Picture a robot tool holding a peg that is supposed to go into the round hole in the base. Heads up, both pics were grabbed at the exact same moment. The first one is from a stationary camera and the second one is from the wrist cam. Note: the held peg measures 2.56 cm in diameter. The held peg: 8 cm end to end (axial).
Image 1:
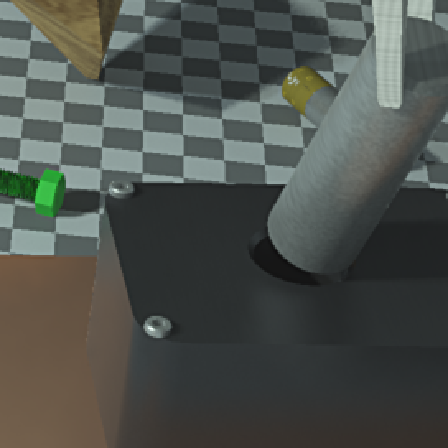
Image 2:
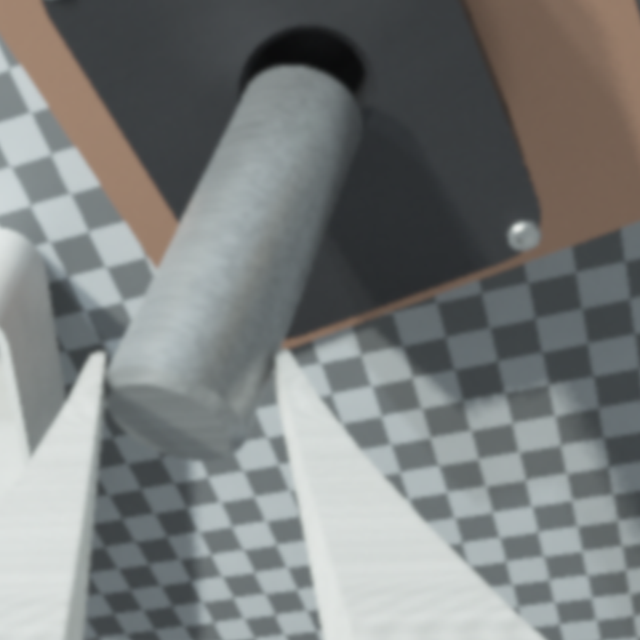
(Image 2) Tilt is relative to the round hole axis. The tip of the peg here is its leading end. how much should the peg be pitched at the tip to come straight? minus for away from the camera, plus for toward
-17°

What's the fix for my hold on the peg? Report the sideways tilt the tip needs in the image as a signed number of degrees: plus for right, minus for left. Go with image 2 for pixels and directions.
-13°

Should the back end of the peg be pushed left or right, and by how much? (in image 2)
Right, 13°

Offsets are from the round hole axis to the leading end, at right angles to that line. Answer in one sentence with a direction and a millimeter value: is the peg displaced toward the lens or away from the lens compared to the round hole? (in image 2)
It is displaced 1.7 mm away from the lens.

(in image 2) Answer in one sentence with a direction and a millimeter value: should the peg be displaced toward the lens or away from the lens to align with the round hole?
It should be displaced 1.7 mm toward the lens.

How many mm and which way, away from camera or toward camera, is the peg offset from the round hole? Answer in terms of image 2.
1.7 mm away from the camera.
